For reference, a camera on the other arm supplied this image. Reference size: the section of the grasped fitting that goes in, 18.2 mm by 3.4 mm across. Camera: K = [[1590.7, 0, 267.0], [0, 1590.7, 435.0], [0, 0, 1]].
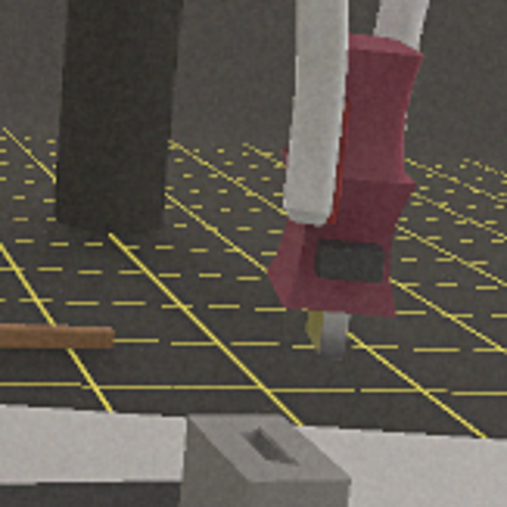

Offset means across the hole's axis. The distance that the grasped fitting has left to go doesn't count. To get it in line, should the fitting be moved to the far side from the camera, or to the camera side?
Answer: To the camera side, 2.9 mm.

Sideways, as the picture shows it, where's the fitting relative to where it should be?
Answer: Too far right

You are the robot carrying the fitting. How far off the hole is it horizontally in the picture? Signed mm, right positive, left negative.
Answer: +7.2 mm
